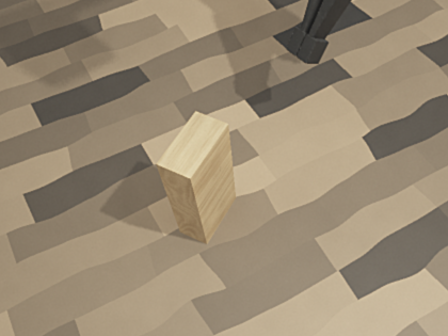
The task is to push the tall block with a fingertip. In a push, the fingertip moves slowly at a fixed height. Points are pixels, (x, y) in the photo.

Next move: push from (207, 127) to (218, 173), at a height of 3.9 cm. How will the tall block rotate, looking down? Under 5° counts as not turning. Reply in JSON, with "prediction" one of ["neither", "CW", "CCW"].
{"prediction": "CW"}
